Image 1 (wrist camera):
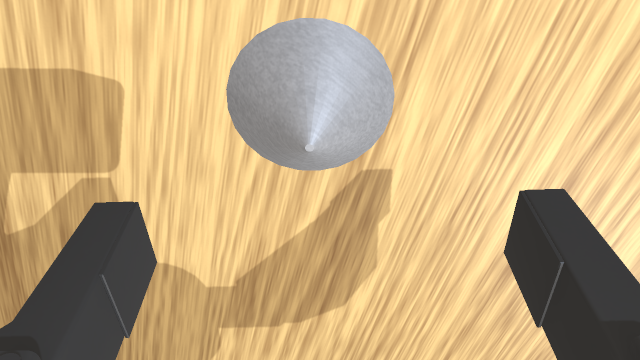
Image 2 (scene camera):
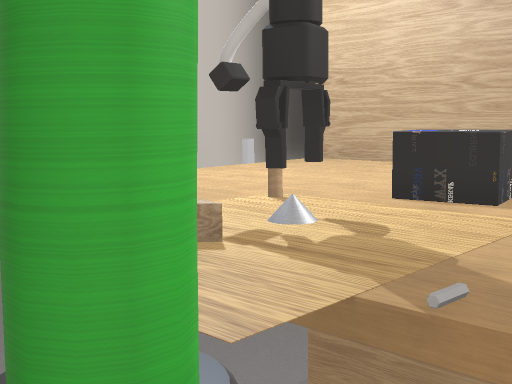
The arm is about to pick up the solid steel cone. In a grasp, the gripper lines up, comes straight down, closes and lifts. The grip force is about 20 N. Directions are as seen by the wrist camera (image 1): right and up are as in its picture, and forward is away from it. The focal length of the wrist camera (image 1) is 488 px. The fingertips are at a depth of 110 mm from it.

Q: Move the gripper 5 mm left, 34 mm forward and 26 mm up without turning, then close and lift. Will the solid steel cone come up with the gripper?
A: No.
